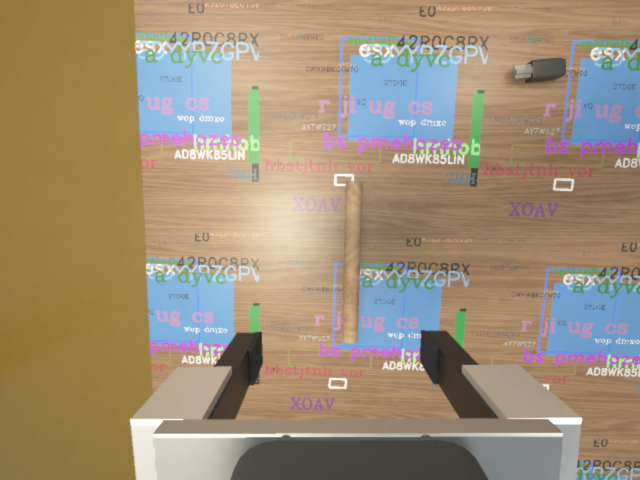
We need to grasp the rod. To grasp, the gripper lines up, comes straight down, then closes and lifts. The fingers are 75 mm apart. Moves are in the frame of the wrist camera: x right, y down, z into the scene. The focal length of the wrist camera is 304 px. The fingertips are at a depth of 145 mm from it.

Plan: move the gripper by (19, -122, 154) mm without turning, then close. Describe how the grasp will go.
The fingers miss it, and close on air.

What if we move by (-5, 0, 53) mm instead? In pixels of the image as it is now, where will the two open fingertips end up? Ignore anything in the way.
(270, 318) and (386, 317)

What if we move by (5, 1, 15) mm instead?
(277, 339) and (420, 338)
